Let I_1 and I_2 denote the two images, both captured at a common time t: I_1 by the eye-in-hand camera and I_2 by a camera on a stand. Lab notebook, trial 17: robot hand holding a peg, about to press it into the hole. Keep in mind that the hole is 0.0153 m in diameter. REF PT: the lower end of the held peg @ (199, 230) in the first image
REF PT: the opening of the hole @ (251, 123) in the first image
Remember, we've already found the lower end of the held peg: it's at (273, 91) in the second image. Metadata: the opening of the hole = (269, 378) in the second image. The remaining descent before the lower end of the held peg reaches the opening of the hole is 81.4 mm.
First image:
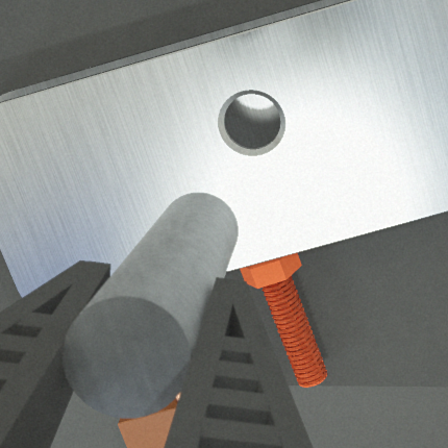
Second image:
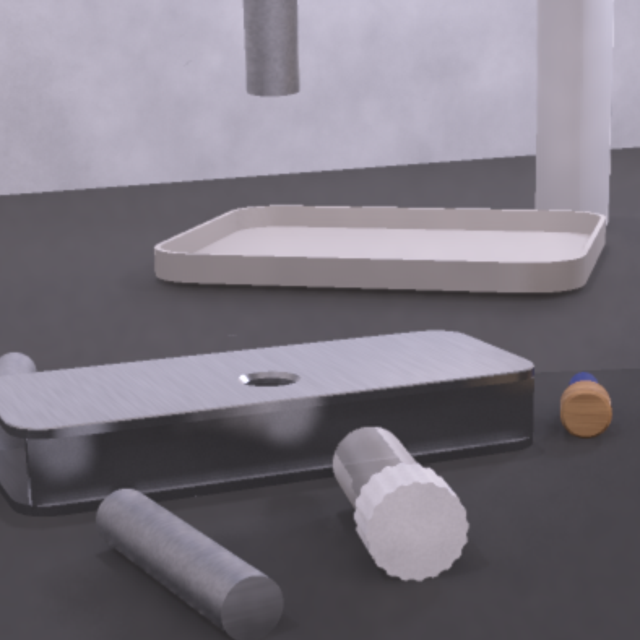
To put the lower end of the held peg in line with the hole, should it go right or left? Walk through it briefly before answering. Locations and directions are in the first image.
Tip at (199, 230), hole at (251, 123)
Gap along the axis ≈ 81.4 mm
Pushed straight in, it lands at (240, 126)
Its miss has a component of 11.9 px left
Scale that way ≈ 3.73 px/mm
Offset = 11.9 / 3.73 = 3.2 mm
Answer: right

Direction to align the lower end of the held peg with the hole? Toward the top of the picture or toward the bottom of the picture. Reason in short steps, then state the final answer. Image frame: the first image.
Tip at (199, 230), hole at (251, 123)
Gap along the axis ≈ 81.4 mm
Pushed straight in, it lands at (240, 126)
Its miss has a component of 3.4 px toward the bottom of the picture
Scale that way ≈ 3.63 px/mm
Offset = 3.4 / 3.63 = 0.9 mm
Answer: up

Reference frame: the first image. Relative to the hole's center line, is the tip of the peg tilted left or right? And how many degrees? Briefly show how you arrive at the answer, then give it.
Tip at (199, 230)
50 mm back along its center line: (155, 308)
If it were straight, that would be at (150, 355)
The difference has a component of 7.0 px right
At about 7.35 px/mm, that's 7.0 / 7.35 = 1.0 mm
Its back end leans asin(1.0 / 50) = 1° that way, so its tip points left
Answer: 1° left

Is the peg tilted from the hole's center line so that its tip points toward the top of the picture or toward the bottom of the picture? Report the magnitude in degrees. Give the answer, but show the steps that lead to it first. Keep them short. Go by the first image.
Tip at (199, 230)
50 mm back along its center line: (155, 308)
If it were straight, that would be at (150, 355)
The difference has a component of 46.0 px toward the top of the picture
At about 6.68 px/mm, that's 46.0 / 6.68 = 6.9 mm
Its back end leans asin(6.9 / 50) = 8° that way, so its tip points toward the bottom of the picture
Answer: 8° down
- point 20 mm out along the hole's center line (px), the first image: (245, 142)
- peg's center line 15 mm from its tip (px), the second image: (271, 35)
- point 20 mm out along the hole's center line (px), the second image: (267, 311)
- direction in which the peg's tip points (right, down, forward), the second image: [0.02, 0.92, 0.40]
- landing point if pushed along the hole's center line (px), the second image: (280, 377)
